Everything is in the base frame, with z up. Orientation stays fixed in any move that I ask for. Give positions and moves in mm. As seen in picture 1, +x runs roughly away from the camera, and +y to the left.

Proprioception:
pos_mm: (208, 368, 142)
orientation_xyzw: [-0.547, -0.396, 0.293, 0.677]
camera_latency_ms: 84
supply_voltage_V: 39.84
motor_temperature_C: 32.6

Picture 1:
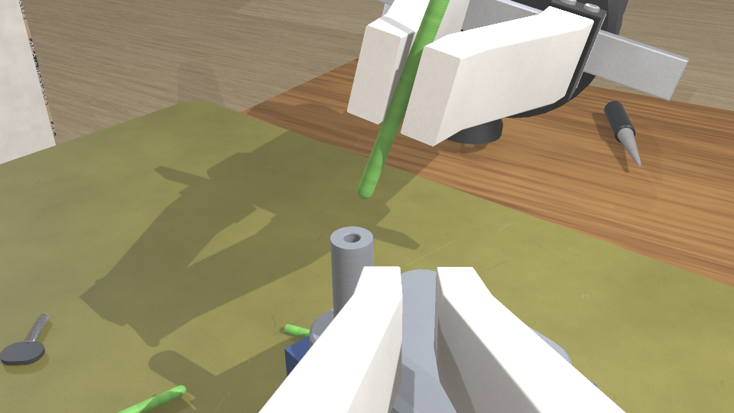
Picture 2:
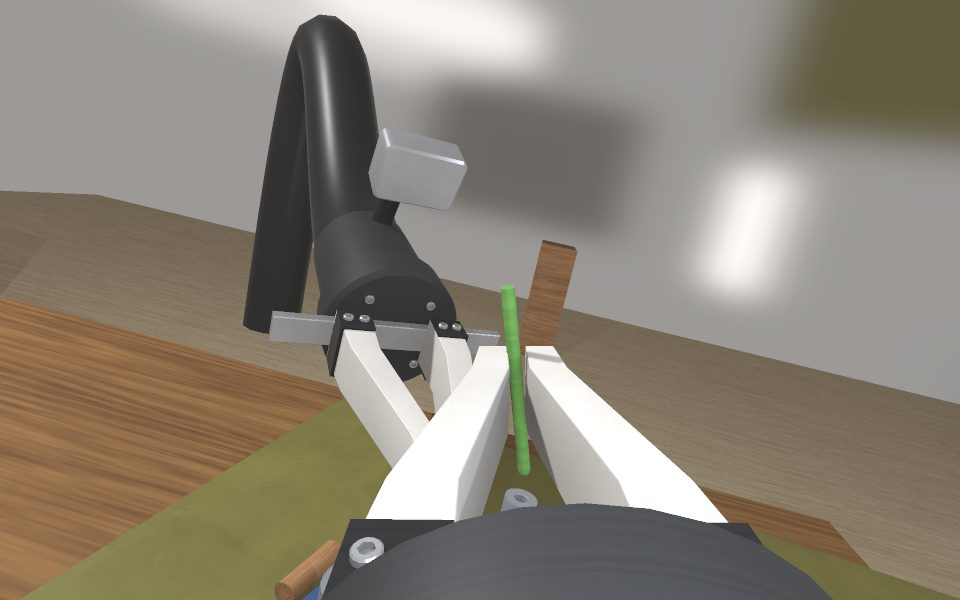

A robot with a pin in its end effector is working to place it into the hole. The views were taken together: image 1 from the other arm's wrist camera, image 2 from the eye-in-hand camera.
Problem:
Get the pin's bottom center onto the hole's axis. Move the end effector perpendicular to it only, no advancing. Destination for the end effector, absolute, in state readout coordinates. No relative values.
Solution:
(206, 371, 142)
